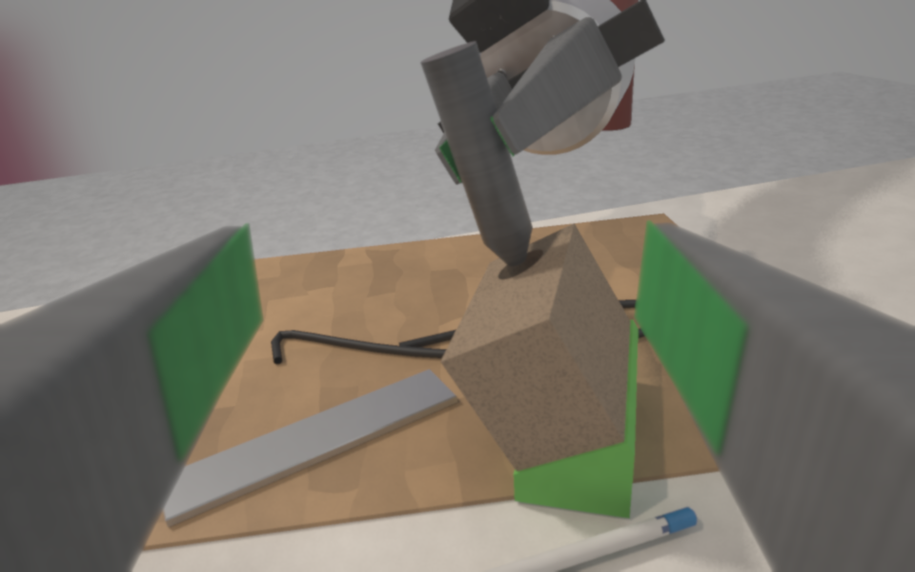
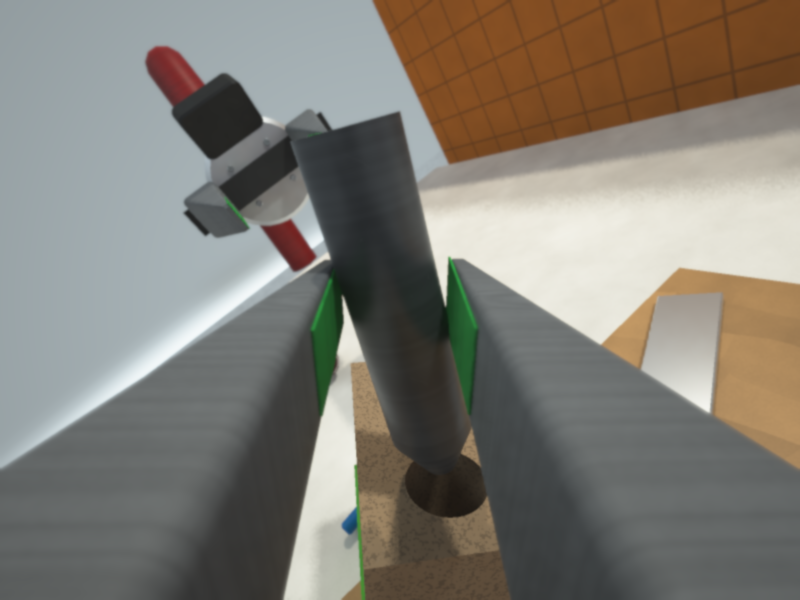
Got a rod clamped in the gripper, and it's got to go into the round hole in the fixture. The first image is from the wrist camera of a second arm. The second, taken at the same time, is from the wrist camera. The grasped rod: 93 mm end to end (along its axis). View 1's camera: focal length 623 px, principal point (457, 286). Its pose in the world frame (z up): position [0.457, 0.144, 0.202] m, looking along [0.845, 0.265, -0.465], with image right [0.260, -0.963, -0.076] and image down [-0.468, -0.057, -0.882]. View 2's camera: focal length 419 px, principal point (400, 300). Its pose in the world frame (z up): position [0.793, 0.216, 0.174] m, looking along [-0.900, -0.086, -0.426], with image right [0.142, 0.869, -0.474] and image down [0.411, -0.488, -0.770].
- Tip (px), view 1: (516, 261)
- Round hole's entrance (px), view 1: (520, 264)
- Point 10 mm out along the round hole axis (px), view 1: (509, 246)
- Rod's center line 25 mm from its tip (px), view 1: (500, 211)
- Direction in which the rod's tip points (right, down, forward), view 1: [0.32, 0.85, 0.42]
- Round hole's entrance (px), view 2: (446, 481)
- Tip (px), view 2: (441, 462)
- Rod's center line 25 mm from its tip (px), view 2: (421, 394)
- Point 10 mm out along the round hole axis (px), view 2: (447, 454)
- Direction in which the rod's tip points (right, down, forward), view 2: [0.25, 0.88, 0.40]
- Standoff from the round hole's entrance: 3.4 mm
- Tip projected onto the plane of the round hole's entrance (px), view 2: (440, 470)
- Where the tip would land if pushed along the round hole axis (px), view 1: (520, 267)

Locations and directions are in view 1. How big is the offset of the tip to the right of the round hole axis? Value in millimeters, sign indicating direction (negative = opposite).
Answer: -0.8

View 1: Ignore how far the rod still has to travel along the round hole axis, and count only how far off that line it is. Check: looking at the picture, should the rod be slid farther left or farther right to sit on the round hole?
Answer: Farther right

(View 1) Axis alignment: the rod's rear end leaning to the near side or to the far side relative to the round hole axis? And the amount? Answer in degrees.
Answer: 7 deg to the near side

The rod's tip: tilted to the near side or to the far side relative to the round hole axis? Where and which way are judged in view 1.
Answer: Far side

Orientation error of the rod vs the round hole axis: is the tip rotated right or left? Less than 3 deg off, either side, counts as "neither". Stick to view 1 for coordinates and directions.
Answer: Left

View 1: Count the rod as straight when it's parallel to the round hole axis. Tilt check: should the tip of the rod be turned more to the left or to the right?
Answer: right

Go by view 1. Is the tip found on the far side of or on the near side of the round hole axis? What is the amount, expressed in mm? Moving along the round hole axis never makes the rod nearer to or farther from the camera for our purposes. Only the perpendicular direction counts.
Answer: 3.8 mm to the near side

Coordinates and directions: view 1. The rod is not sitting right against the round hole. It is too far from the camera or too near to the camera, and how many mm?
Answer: Too near to the camera, by 3.8 mm.

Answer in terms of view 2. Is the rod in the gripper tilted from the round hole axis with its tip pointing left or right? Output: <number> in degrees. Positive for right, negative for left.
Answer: 14
